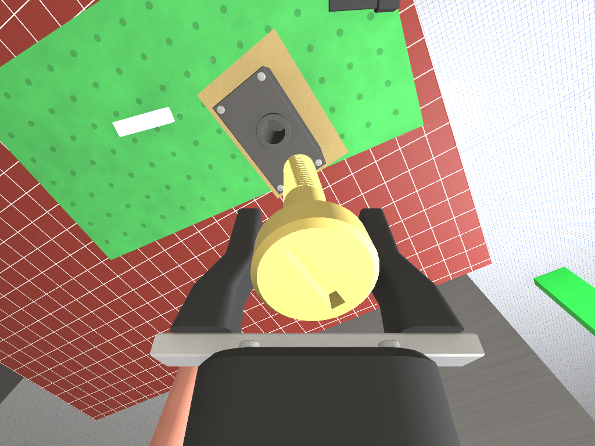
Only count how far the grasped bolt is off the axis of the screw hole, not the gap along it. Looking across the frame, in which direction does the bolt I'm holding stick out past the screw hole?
To the right.

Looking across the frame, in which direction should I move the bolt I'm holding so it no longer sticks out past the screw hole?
To the left.

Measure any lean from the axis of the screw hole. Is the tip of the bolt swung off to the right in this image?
No.

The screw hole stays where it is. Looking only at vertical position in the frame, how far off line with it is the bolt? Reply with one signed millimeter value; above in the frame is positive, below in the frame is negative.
-8.2 mm
